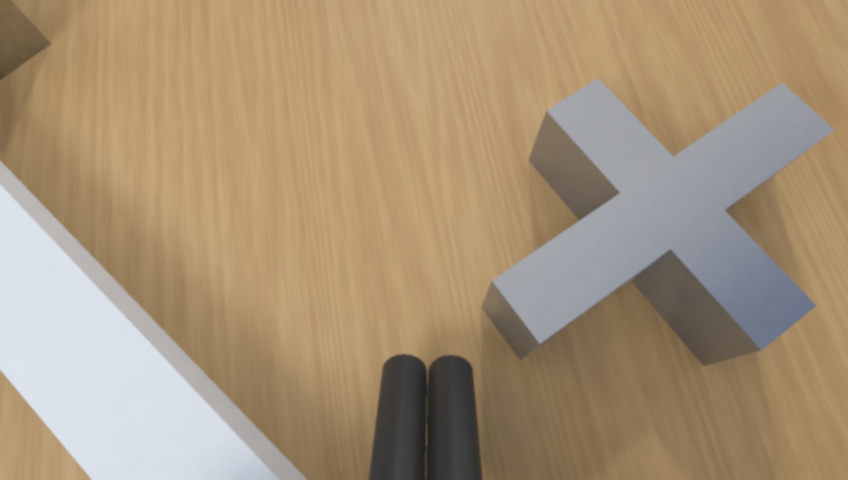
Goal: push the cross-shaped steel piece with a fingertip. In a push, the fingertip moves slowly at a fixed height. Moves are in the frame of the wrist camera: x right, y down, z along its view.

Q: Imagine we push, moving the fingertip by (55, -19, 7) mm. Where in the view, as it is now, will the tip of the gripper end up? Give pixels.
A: (633, 299)

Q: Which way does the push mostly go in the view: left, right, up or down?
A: right

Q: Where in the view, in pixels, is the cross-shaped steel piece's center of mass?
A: (650, 222)

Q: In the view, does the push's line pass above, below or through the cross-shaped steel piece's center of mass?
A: Below it

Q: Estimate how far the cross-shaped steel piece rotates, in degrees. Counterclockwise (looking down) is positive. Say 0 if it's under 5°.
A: 22

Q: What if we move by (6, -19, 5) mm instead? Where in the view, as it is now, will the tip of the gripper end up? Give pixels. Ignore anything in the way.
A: (451, 301)

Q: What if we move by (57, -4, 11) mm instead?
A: (634, 351)

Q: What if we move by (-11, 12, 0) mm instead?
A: (384, 422)

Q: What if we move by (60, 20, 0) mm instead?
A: (661, 457)
